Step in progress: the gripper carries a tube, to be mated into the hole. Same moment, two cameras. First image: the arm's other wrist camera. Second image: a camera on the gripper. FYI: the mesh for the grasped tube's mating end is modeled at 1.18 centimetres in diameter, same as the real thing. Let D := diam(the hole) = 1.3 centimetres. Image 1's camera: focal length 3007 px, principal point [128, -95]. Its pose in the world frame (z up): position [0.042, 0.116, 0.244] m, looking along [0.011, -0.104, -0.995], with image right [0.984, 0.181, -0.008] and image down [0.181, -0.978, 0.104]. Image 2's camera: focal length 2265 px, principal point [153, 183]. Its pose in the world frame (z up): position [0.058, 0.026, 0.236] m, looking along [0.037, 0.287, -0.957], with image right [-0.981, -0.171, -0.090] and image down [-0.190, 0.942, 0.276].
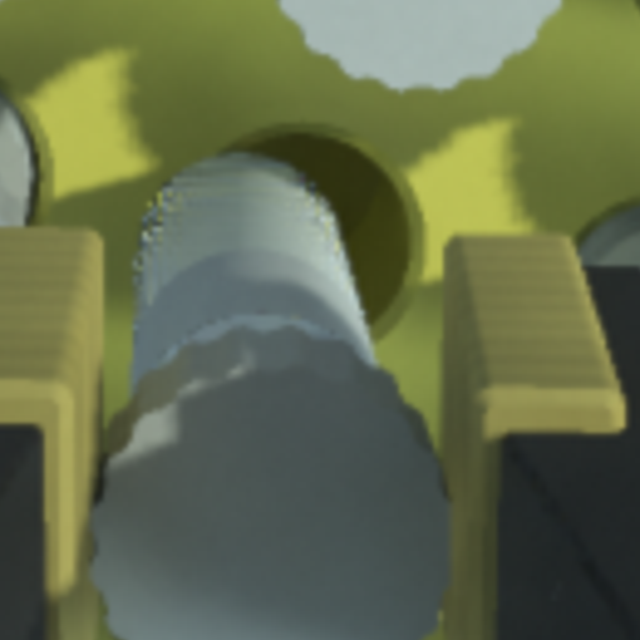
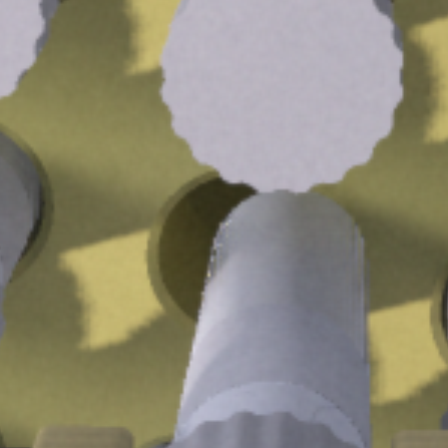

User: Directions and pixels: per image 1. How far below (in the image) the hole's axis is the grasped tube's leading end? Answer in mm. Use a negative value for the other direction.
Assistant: 0.2

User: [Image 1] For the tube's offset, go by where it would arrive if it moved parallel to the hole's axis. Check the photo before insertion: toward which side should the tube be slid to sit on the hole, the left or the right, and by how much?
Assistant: The right, 3.7 mm

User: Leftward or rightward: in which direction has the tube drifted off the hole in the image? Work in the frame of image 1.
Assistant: Leftward
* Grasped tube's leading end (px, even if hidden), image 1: [238, 249]
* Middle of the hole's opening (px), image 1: [301, 245]
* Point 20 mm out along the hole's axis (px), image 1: [320, 329]
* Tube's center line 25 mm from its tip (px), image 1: [250, 356]
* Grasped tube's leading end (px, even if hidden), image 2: [289, 258]
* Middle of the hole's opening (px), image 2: [241, 259]
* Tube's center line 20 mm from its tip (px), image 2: [281, 351]
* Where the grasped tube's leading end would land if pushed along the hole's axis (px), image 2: [289, 257]
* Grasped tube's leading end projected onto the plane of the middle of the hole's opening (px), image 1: [238, 249]
